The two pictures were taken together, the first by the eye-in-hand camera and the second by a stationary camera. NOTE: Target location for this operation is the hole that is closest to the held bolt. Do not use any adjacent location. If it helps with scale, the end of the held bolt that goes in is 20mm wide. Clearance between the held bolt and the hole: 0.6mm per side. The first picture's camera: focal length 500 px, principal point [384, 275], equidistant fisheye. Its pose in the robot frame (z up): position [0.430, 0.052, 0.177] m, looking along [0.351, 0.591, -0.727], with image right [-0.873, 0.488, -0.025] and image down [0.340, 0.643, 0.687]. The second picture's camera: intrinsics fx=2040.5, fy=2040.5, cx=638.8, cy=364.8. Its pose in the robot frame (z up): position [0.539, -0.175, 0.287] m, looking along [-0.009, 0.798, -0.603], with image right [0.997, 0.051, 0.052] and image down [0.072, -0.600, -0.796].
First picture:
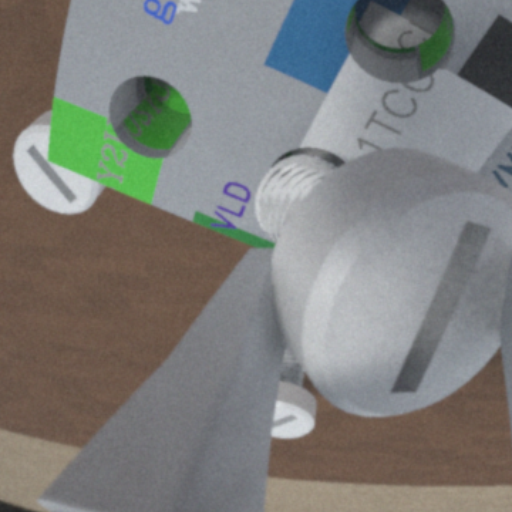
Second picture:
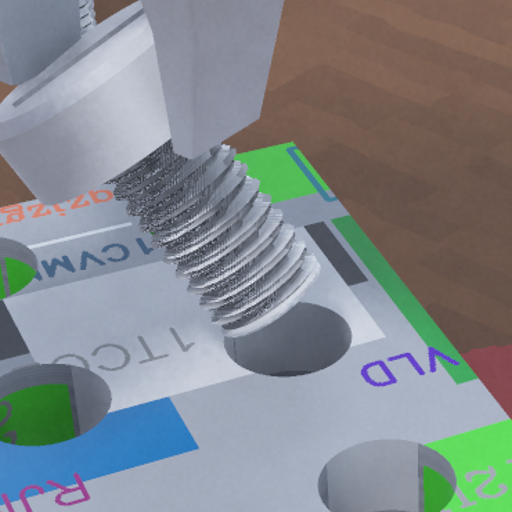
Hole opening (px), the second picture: [288, 338]
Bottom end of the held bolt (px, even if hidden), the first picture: [298, 198]
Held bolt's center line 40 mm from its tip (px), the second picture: [120, 103]
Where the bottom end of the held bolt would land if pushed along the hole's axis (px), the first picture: [305, 172]
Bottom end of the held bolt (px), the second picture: [273, 300]
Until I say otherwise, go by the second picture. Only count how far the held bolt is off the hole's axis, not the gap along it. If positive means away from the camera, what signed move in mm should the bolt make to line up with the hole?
+3.8 mm
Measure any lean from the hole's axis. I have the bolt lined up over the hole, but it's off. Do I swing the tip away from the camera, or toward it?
Away from the camera.
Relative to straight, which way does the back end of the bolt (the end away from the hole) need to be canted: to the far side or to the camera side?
Camera side
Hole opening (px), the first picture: [311, 187]
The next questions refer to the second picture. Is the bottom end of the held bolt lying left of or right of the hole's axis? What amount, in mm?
Left, 2.0 mm
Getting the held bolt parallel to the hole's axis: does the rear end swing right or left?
Right
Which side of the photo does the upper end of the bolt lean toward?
The left.
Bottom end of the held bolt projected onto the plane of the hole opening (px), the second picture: [276, 352]
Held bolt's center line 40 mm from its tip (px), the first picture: [402, 283]
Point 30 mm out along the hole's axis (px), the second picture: [278, 185]
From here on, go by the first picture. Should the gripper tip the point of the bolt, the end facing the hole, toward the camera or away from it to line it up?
Toward the camera
